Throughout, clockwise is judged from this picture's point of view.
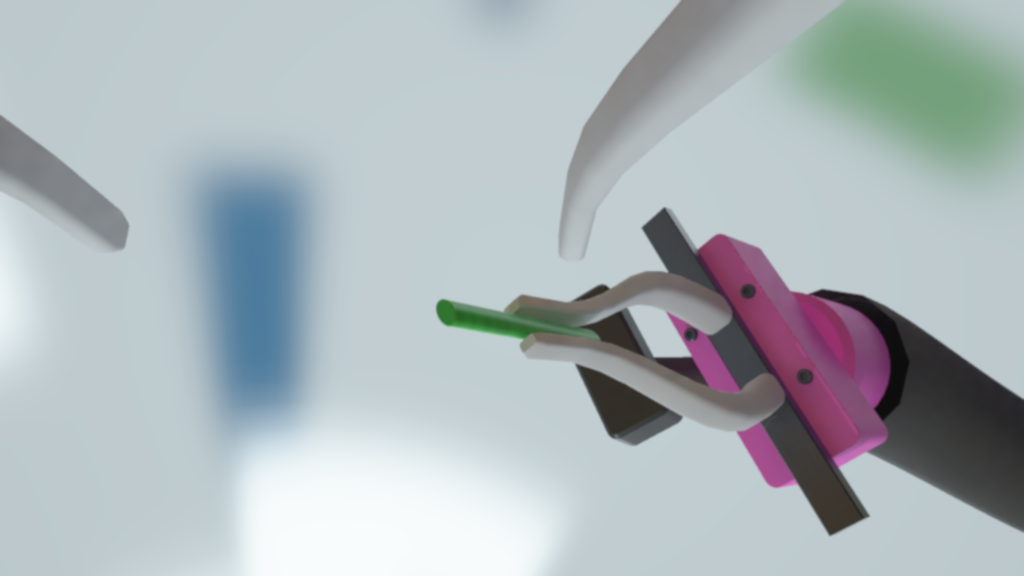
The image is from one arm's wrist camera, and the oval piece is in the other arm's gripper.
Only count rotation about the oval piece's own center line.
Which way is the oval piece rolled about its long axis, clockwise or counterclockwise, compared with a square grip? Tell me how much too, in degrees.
17° counterclockwise
